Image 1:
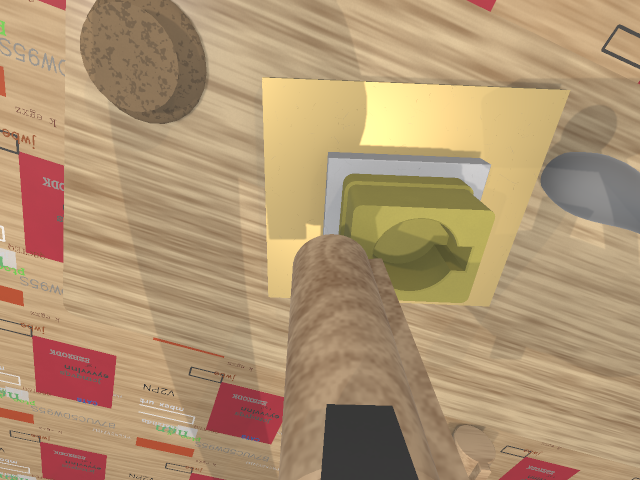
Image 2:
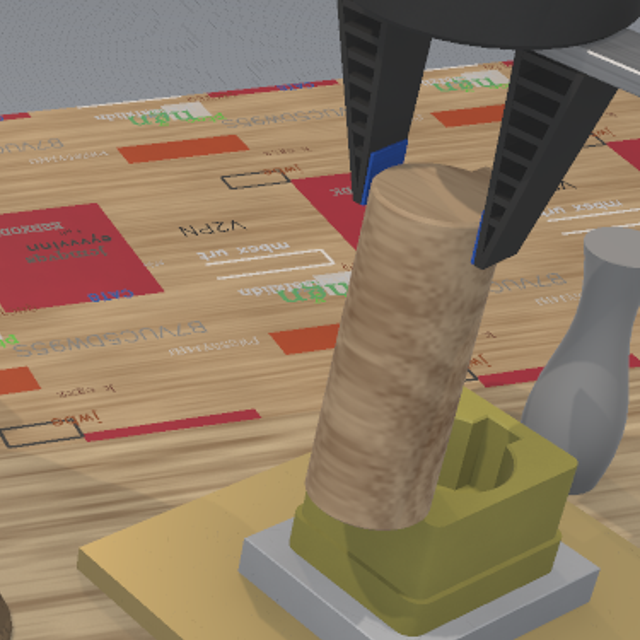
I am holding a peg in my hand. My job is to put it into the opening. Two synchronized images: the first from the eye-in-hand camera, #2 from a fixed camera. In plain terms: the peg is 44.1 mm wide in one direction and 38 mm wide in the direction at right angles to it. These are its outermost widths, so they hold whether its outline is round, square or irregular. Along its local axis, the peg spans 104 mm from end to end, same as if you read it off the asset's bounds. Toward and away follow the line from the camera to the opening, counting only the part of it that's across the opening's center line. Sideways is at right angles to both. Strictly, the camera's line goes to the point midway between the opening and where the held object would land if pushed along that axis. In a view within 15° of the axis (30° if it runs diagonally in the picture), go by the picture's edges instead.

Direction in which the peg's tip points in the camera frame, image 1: [-0.01, -0.47, 0.88]

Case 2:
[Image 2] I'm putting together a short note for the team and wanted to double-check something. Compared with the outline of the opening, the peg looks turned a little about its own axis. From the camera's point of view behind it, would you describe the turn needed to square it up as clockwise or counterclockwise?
Clockwise

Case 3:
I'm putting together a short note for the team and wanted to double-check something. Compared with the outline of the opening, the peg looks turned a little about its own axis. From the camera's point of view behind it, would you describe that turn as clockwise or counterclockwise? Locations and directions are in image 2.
Counterclockwise
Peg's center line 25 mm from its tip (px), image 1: (334, 297)

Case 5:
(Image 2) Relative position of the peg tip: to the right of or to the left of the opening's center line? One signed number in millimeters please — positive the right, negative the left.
-20.1

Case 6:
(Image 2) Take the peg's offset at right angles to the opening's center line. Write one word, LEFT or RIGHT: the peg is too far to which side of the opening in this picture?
LEFT
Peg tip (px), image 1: (330, 267)
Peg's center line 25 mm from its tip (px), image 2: (383, 428)
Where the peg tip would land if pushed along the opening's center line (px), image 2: (365, 502)
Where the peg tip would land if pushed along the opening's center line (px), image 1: (330, 264)

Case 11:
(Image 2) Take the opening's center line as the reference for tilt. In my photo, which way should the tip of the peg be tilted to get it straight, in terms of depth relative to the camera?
Away from the camera

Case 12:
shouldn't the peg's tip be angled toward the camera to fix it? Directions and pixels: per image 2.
no
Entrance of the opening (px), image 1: (414, 257)

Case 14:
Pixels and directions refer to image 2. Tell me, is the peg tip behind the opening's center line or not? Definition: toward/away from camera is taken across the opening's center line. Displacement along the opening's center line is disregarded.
No

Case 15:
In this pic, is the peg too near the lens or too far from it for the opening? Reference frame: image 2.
Too near
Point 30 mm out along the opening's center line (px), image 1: (433, 294)
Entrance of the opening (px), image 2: (446, 451)
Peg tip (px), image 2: (366, 495)
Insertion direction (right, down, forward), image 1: [0.02, -0.48, 0.88]
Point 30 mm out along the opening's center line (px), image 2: (466, 374)
